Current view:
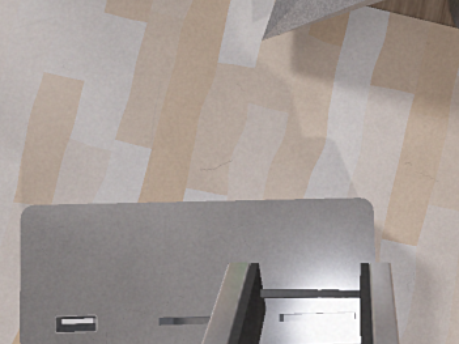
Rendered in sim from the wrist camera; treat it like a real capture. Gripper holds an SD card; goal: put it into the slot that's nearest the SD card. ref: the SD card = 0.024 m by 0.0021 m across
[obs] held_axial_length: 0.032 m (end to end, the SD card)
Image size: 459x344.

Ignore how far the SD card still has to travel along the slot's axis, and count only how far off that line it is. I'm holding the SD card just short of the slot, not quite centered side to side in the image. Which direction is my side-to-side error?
Leftward.
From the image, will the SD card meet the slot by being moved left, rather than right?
No
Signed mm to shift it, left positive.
-3.1 mm
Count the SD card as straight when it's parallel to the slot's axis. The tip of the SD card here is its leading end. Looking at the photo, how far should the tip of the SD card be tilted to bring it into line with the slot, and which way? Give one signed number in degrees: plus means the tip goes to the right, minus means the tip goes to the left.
5°
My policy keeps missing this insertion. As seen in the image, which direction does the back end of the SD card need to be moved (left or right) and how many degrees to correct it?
Left, 5 degrees
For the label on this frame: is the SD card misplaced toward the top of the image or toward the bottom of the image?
Top
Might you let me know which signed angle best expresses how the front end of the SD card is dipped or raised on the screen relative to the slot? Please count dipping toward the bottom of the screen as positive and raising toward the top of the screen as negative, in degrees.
-3°
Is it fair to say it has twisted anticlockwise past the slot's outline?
No
